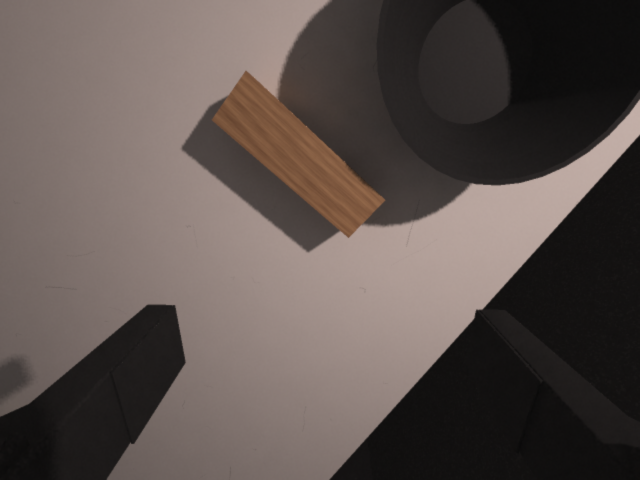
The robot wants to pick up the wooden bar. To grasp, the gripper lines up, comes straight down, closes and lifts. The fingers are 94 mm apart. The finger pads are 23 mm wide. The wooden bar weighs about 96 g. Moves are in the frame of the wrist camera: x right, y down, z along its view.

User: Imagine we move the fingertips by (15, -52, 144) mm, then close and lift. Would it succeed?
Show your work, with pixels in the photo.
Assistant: Open fingertips: (282, 214) and (396, 215)
Their height above the table: 12 mm
Way in: clear.
The fingers overlap it by 18 mm from their tips.
They meet a corner or a slope.
That's too steep for friction to hold.
Answer: No.

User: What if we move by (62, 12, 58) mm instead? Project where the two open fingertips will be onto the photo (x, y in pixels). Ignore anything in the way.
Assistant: (349, 320) and (529, 323)

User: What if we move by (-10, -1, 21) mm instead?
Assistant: (182, 313) and (417, 317)

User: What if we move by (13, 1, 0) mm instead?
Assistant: (221, 338) and (510, 343)

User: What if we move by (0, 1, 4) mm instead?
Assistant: (186, 334) and (463, 339)

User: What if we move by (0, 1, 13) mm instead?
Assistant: (197, 326) and (451, 330)

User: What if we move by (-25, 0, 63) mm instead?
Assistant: (190, 296) and (362, 299)
